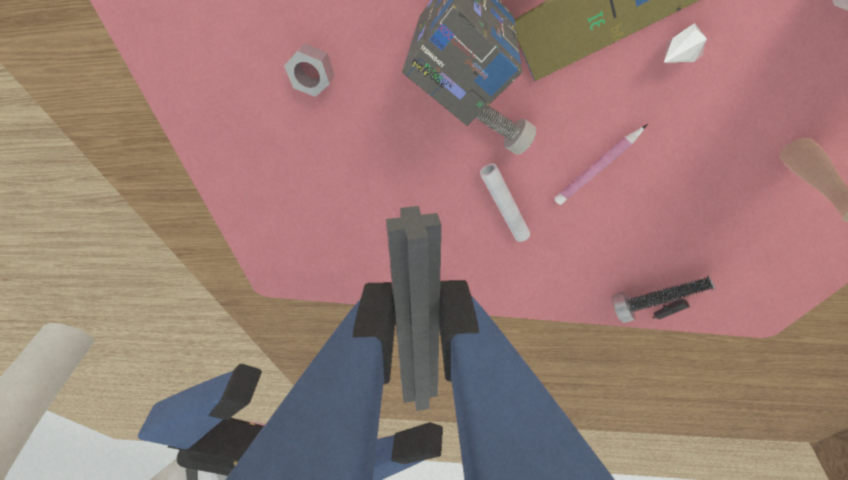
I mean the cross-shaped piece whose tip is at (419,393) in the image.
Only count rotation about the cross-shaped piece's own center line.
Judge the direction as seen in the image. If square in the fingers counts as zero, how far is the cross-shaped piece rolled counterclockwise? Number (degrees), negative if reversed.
+9
